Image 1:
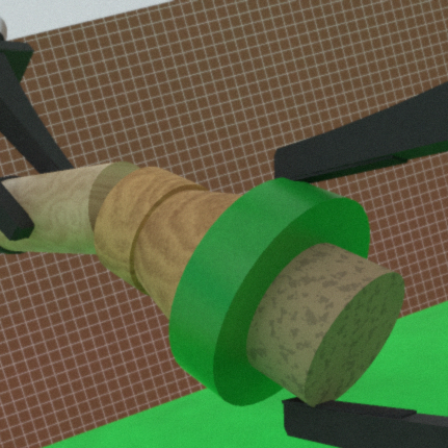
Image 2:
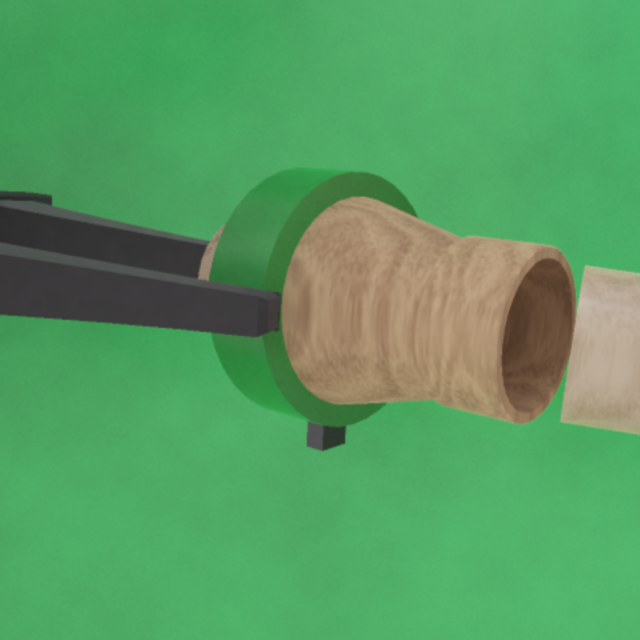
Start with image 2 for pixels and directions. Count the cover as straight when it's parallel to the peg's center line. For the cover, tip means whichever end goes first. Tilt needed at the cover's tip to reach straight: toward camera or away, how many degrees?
Away, 21.7°
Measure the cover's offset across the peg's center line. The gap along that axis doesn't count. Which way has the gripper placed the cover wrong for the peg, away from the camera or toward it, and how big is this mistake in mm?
Away from the camera, 3.4 mm.
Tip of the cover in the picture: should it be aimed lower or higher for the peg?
higher
